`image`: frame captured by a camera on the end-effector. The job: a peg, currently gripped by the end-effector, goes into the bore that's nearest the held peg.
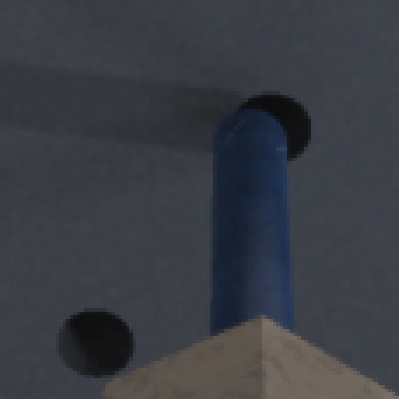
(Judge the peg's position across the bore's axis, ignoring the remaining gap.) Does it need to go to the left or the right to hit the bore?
right
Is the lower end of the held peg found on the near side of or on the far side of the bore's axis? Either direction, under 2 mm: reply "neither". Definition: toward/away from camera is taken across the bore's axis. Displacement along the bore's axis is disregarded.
neither
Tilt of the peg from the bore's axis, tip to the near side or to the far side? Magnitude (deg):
1° to the far side
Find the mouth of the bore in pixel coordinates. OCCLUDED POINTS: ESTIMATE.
(271, 129)
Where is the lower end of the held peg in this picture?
(249, 142)
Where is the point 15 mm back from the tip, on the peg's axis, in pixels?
(251, 260)
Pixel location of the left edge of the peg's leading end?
(213, 142)
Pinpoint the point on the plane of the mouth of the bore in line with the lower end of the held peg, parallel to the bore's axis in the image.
(249, 125)
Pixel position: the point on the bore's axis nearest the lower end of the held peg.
(272, 146)
